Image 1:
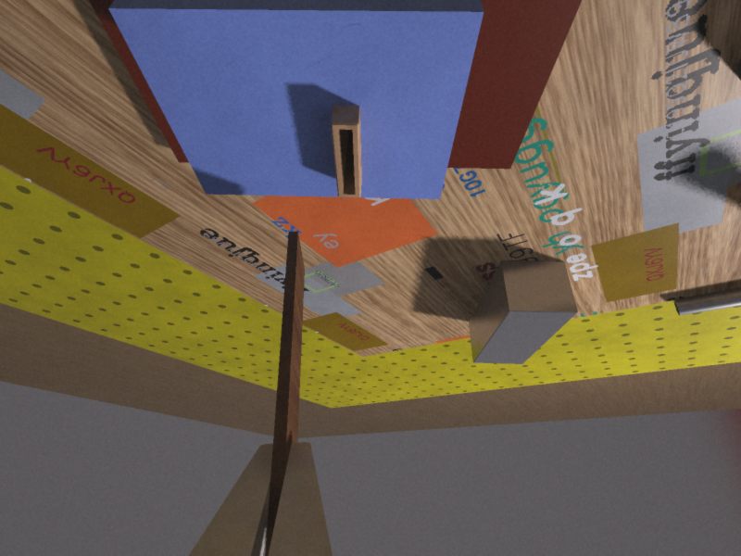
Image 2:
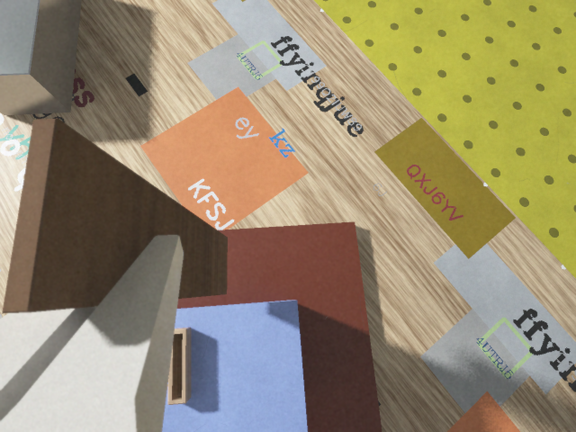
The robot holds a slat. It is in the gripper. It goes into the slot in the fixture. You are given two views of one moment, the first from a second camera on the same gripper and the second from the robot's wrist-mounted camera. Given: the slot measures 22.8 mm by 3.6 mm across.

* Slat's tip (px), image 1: (297, 251)
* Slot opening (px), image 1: (347, 165)
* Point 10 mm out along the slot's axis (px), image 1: (344, 193)
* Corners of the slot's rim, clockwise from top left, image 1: (337, 129), (352, 129), (355, 194), (342, 194)
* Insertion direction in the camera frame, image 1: [0.04, -0.86, 0.51]
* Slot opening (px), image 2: (177, 366)
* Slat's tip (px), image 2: (223, 265)
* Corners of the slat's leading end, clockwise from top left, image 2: (220, 237), (227, 237), (227, 294), (219, 294)
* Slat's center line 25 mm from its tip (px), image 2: (205, 260)
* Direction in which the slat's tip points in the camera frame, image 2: [0.04, 0.22, 0.97]
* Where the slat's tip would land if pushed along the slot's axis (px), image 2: (225, 266)
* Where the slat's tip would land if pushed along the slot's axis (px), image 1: (298, 241)

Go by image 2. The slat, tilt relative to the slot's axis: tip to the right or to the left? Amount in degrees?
Right, 5 degrees

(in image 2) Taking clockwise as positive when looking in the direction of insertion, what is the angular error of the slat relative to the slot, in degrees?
3°

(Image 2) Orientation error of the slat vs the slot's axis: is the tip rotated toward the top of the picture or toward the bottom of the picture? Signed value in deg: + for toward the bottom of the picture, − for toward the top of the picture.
-2

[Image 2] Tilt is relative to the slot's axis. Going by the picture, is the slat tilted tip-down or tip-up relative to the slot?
tip-up

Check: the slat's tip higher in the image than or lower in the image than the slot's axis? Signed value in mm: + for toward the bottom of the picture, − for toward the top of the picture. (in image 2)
-37.1

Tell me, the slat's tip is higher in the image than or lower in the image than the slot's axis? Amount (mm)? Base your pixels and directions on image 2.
Higher, 37.1 mm

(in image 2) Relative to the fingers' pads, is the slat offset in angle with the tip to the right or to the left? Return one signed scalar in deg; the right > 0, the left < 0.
0

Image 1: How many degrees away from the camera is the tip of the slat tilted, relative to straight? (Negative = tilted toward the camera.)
3°
